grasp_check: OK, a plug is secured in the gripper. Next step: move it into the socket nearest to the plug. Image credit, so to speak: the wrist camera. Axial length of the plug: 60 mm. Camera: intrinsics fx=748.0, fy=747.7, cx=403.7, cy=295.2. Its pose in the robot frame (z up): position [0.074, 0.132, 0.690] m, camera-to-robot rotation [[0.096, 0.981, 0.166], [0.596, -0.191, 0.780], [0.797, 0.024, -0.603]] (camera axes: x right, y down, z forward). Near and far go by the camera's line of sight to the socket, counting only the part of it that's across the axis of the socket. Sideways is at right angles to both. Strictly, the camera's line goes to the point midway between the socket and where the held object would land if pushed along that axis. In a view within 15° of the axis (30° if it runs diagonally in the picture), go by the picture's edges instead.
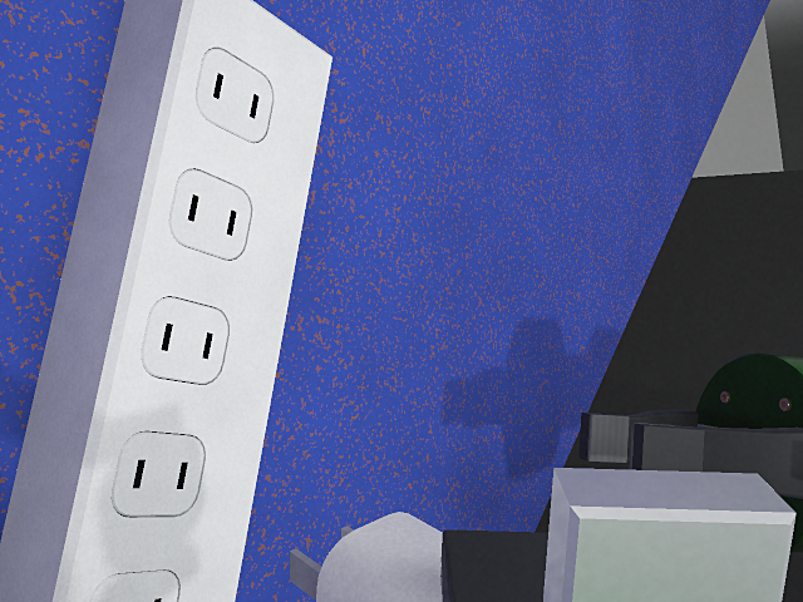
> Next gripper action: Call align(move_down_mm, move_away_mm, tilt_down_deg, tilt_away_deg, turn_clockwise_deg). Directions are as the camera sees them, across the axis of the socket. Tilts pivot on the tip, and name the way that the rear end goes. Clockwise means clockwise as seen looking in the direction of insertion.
align(-6.0, 0.1, -12, 4, 21)

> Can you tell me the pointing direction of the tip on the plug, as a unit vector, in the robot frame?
[-0.13, 0.17, -0.98]

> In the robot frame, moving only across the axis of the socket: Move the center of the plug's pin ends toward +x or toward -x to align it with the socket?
-x

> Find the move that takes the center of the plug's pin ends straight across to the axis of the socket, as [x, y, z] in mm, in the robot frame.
[-4.9, 3.6, 0.0]

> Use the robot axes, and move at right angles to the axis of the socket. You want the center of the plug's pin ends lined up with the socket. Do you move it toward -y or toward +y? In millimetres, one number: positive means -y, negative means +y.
-4

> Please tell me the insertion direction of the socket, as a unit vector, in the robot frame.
[0.00, 0.00, -1.00]

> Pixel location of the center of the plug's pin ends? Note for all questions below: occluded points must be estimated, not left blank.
(318, 551)

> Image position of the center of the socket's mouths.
(161, 474)

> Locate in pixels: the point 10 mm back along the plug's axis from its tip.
(350, 573)

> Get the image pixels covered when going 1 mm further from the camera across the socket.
3.3

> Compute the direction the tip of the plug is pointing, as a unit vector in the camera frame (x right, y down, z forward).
[-0.69, -0.18, 0.70]

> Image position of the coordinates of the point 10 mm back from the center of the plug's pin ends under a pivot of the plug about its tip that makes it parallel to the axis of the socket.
(356, 563)

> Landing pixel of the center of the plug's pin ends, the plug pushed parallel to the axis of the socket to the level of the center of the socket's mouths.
(151, 499)

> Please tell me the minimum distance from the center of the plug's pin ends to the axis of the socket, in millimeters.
6
